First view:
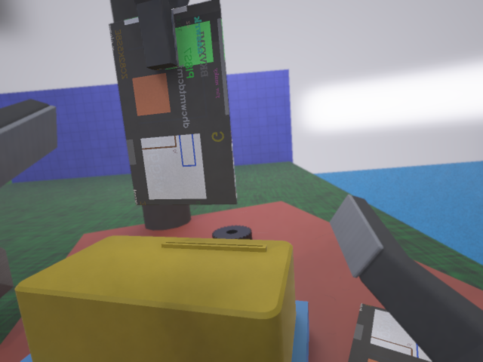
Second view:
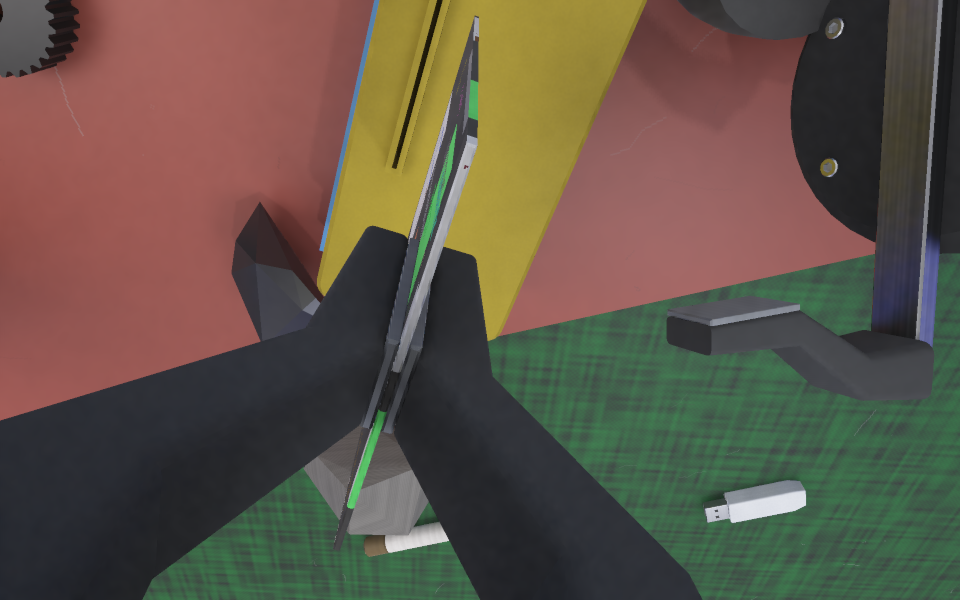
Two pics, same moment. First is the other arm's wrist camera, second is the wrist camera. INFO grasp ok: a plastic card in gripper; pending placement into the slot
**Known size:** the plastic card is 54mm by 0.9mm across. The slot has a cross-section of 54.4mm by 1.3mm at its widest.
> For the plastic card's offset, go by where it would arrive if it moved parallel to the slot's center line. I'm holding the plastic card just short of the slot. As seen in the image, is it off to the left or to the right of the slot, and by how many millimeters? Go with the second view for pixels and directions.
To the right, 5.5 mm

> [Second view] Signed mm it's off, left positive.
-5.5 mm

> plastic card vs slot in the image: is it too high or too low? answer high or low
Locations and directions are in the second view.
low

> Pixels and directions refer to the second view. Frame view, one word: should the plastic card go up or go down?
up

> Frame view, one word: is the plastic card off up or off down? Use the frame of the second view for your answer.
down
